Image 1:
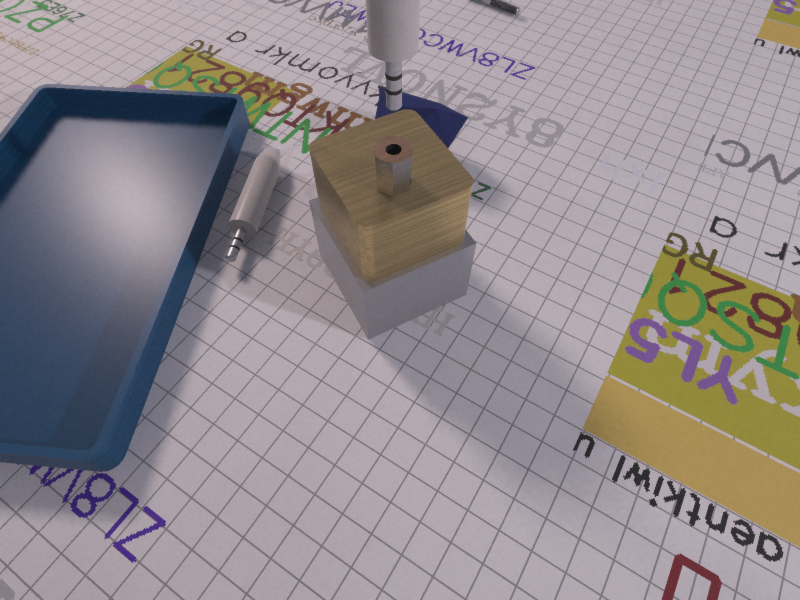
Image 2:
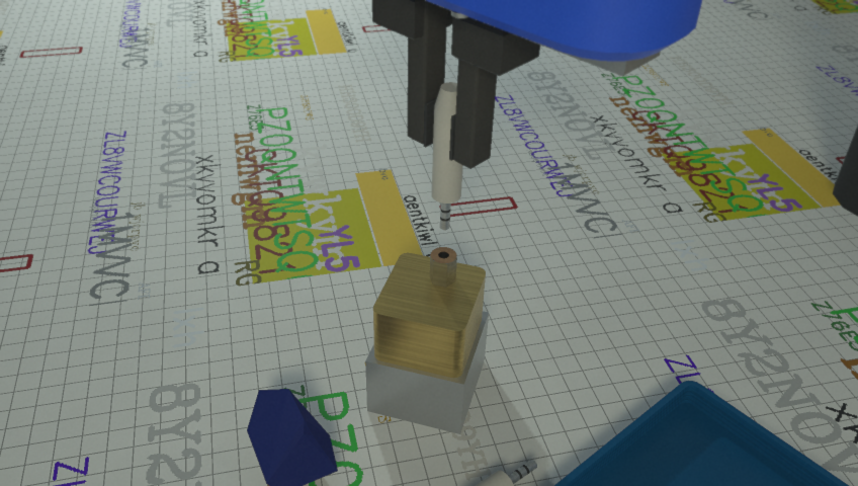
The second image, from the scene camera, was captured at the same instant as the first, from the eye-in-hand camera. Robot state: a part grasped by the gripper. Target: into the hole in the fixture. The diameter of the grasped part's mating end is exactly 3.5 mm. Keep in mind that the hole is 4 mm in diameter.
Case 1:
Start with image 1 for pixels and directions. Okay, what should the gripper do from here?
It's lined up and straight, so push it straight in.

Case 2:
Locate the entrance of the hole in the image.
[393, 149]

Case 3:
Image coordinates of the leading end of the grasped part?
[393, 107]

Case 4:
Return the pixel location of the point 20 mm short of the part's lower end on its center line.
[393, 17]

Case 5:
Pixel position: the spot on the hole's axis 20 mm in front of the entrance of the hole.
[392, 74]

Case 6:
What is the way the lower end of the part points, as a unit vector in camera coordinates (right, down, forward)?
[0.01, 0.54, 0.84]

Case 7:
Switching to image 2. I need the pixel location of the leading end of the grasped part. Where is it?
[444, 228]

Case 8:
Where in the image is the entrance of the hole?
[443, 255]

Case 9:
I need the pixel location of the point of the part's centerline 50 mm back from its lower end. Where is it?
[451, 98]

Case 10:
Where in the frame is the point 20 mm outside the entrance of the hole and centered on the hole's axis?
[445, 209]

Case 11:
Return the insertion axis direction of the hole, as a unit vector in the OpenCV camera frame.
[-0.02, 0.79, 0.61]

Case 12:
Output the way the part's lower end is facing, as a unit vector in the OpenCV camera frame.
[-0.03, 0.79, 0.61]

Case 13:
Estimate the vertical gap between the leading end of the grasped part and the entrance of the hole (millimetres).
12.0 mm

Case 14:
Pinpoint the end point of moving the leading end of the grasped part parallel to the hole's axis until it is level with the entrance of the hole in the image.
[443, 254]

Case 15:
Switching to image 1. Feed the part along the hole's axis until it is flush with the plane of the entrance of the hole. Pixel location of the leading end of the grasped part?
[394, 149]
